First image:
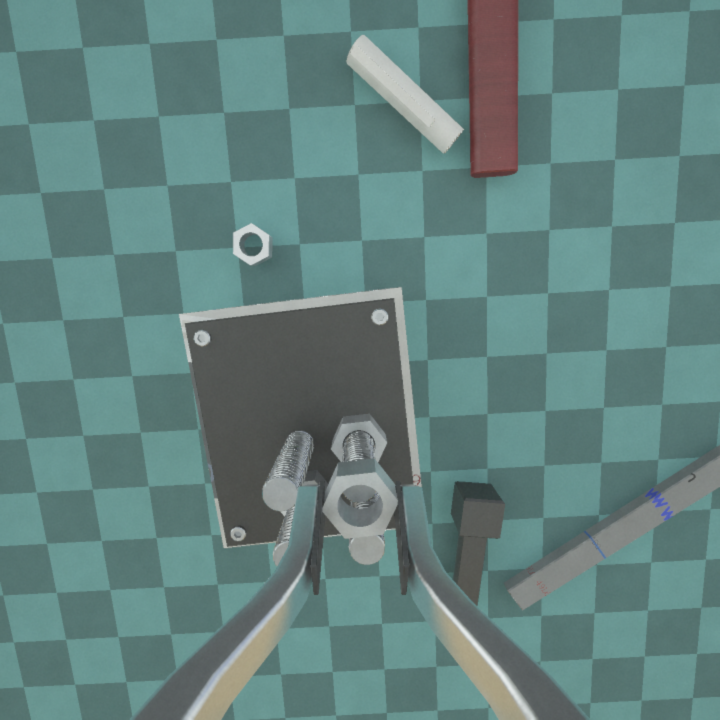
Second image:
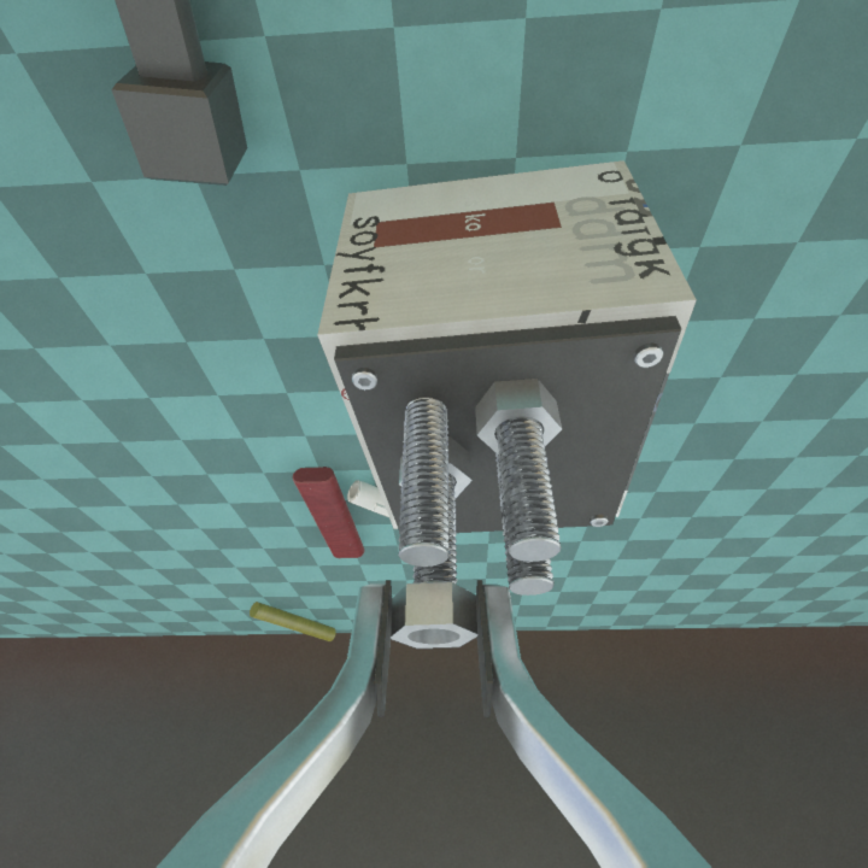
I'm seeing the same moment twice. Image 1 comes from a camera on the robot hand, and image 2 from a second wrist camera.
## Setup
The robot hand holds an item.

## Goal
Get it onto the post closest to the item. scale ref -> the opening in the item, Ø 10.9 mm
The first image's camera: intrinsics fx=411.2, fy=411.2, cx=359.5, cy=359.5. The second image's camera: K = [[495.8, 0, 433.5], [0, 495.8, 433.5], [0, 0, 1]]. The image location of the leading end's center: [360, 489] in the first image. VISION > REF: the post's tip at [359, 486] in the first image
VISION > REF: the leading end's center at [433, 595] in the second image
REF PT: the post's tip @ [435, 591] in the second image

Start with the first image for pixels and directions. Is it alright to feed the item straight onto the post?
Yes. It's lined up and straight, so push it straight on.
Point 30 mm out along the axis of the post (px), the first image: [359, 560]
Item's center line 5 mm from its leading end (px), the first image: [360, 498]
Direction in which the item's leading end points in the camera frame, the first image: [0.00, -0.17, 0.99]
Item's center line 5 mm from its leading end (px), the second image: [433, 619]
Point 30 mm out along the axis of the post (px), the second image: [435, 755]
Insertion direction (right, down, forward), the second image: [0.00, -0.79, 0.61]
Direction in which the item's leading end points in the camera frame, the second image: [0.00, -0.79, 0.61]
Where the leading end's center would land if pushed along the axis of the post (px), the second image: [433, 591]
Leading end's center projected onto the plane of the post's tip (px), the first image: [360, 487]
